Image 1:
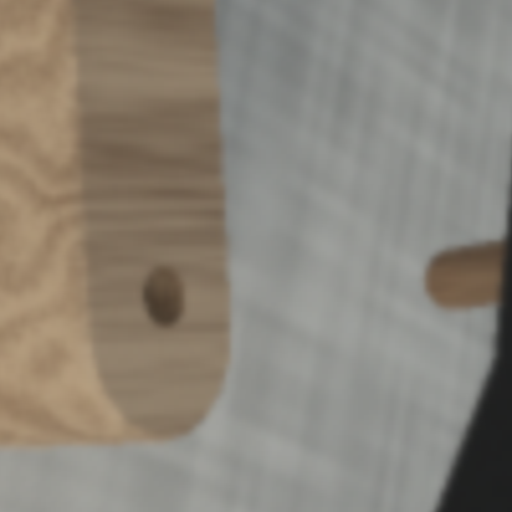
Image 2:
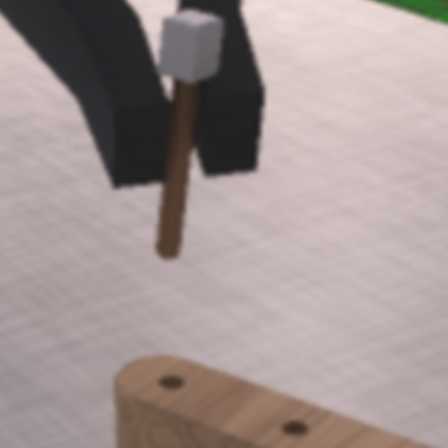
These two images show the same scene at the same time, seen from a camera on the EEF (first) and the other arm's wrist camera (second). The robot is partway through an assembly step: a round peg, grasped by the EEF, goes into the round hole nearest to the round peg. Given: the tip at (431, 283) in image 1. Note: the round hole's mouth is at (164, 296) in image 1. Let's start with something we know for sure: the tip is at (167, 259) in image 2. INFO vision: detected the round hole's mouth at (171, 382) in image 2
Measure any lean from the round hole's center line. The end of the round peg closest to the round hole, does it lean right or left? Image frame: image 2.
It leans left.
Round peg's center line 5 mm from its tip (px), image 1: (484, 274)
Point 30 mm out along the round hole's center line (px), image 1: (480, 272)
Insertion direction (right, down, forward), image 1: [-0.86, 0.07, 0.50]
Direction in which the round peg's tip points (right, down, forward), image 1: [-0.81, 0.14, 0.57]
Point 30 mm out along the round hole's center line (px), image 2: (170, 235)
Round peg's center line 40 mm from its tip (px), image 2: (190, 37)
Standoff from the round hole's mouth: 25.4 mm
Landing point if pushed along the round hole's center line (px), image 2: (168, 382)
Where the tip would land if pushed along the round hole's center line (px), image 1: (167, 303)
